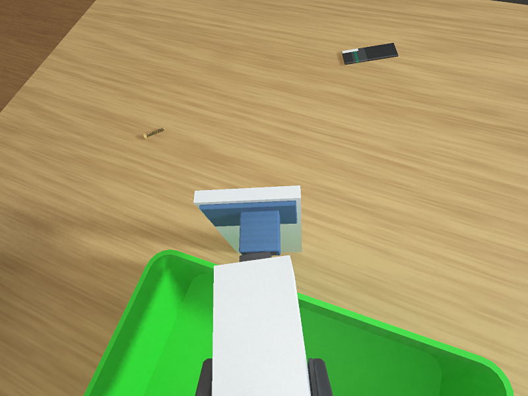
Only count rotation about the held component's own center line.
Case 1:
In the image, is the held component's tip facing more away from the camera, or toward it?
away
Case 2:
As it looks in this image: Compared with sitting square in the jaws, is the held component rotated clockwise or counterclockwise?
counterclockwise
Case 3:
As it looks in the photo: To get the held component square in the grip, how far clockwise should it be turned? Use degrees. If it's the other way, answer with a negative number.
9
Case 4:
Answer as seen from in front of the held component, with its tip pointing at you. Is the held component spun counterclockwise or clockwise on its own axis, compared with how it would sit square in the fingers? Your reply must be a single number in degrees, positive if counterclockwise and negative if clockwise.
-9
